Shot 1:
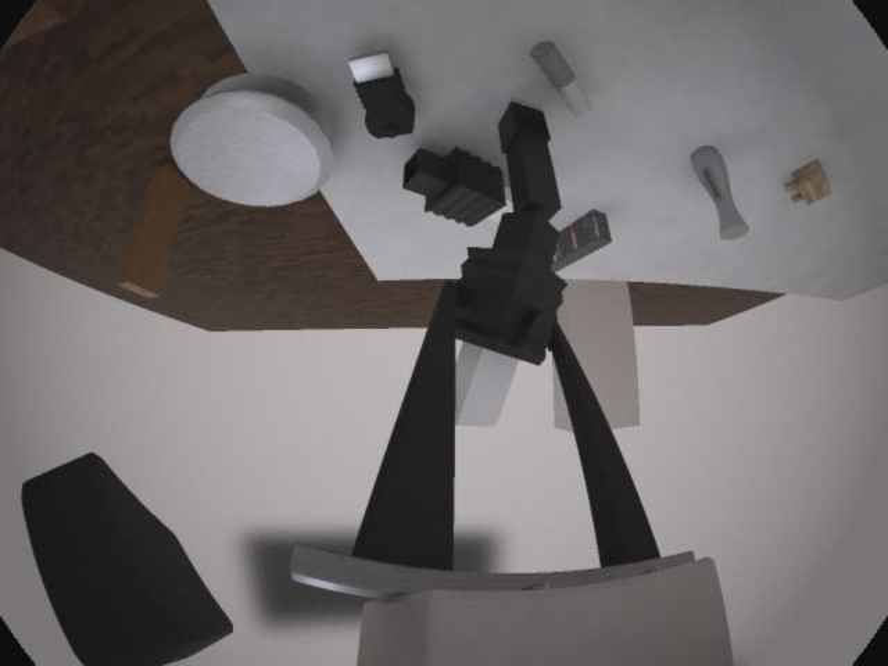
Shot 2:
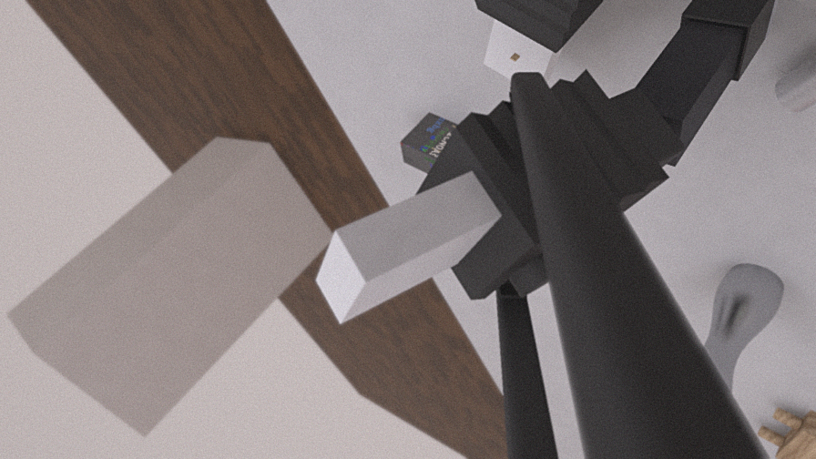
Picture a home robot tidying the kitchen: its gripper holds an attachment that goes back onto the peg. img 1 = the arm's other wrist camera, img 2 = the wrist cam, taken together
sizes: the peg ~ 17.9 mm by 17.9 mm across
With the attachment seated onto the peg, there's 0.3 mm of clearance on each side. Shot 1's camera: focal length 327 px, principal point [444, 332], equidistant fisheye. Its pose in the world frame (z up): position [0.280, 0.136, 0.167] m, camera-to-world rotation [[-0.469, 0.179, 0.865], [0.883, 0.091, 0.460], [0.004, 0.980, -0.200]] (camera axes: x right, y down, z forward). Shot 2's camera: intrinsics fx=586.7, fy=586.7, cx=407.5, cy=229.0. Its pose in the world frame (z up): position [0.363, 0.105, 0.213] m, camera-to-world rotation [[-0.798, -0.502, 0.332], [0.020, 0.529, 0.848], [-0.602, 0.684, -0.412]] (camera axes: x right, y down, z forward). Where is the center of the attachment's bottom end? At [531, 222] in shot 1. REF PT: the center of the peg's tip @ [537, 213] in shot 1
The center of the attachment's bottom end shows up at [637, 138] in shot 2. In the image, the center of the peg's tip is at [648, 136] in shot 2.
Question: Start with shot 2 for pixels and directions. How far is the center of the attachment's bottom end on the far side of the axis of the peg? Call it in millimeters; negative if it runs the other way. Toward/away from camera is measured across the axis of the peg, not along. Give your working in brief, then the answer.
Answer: Shot 2: leading end at [637, 138], peg at [648, 136]
Shot 1: leading end at [531, 222], peg at [537, 213]
Let g be the gap along the axis, d the offset away from shot 2's camera, and s the offset to the right in shot 2
s ≈ -2.3 mm
In shot 2 it looks 1.9 mm out along the axis: 0.71 g + 0.7 d + 0.01 s = 1.9
In shot 1 it looks -3.6 mm across the axis (right is positive): 0.59 d + 0.81 s = -3.6
Solving: g = 5.6 mm, d = -2.9 mm
Final answer: -2.9
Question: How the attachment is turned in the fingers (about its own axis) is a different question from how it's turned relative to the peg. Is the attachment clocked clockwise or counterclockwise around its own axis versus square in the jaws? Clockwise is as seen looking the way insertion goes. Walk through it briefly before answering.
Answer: Across its leading end, its midline runs from [614, 108] to [661, 168]
Square in the fingers, that would run from [607, 123] to [670, 154]
So it's rolled about 30° clockwise
Final answer: Clockwise
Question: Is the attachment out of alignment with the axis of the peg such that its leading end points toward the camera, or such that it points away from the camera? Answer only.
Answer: Away
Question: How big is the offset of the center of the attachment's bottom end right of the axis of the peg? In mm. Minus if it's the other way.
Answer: -2.3
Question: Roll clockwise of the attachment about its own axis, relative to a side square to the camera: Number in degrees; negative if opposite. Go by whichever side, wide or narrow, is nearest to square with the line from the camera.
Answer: -14
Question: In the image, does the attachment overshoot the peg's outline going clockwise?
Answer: Yes.
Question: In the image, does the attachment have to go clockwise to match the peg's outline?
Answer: No.
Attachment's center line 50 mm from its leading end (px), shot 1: [502, 319]
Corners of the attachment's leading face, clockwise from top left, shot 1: [501, 212], [538, 211], [561, 233], [525, 232]
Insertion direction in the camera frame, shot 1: [0.00, -0.98, 0.20]
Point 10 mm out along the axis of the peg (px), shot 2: [633, 157]
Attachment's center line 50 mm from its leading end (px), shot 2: [510, 198]
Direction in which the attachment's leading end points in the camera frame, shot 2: [0.82, -0.38, 0.44]
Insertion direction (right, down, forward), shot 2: [0.60, -0.68, 0.41]
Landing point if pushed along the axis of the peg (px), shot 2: [645, 126]
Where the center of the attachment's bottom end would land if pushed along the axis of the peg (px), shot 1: [530, 213]
